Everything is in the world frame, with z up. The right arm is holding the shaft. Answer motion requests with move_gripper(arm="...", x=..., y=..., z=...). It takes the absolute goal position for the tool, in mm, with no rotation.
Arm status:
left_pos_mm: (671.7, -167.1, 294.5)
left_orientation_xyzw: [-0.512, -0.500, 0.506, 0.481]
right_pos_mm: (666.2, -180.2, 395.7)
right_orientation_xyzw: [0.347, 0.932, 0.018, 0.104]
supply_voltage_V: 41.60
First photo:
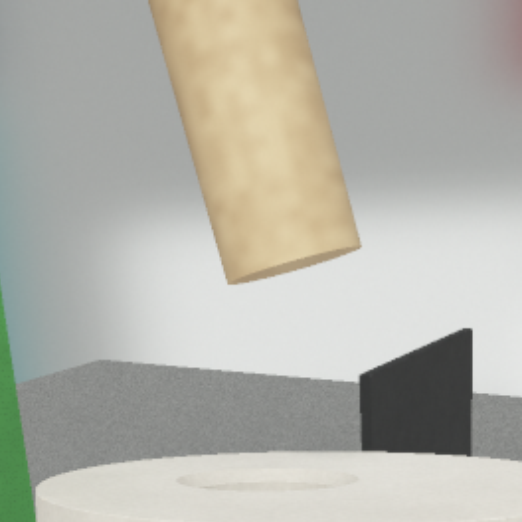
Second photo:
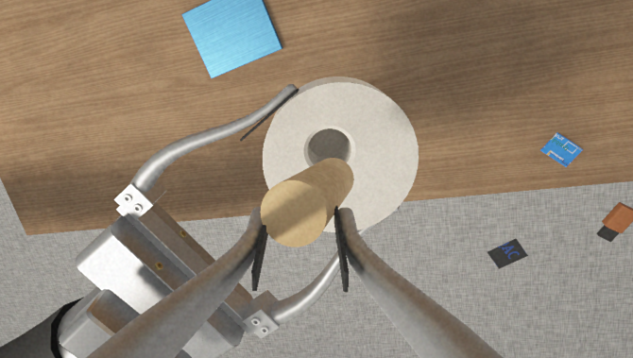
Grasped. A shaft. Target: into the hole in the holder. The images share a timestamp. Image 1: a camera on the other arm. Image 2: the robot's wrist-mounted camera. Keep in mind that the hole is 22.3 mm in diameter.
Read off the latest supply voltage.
41.60 V
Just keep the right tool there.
move_gripper(arm="right", x=666.2, y=-180.2, z=395.7)
